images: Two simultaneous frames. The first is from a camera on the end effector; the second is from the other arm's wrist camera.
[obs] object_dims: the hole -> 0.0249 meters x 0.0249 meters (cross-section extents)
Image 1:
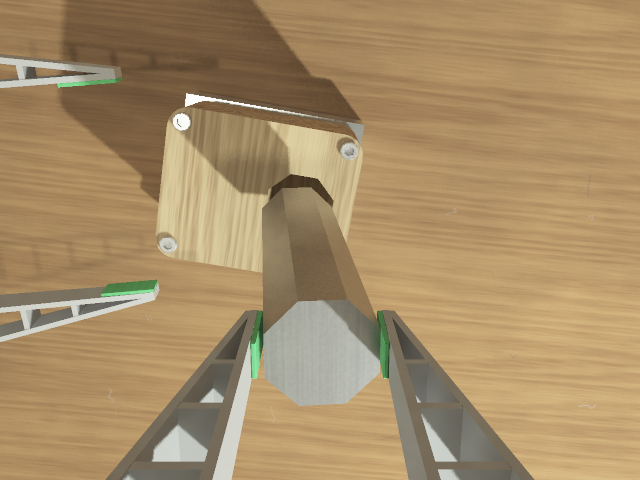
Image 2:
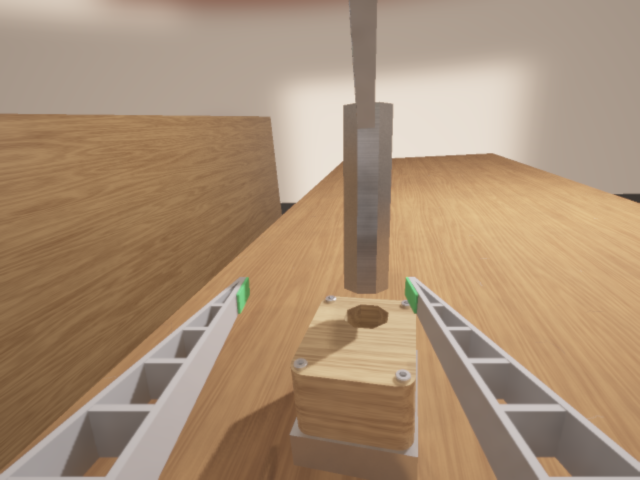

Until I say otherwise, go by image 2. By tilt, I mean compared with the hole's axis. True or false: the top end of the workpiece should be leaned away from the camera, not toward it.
False
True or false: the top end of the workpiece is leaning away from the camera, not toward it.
True
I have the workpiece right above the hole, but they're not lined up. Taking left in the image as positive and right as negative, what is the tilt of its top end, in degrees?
-2°
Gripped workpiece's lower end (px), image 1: (297, 221)
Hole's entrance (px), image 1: (298, 208)
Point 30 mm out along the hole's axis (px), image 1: (296, 228)
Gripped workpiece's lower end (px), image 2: (365, 285)
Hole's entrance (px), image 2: (366, 315)
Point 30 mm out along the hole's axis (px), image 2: (364, 268)
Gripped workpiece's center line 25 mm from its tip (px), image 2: (366, 242)
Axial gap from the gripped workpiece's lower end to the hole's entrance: 19.8 mm
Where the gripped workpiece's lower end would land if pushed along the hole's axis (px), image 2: (366, 315)
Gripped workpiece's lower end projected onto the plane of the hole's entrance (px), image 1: (298, 208)
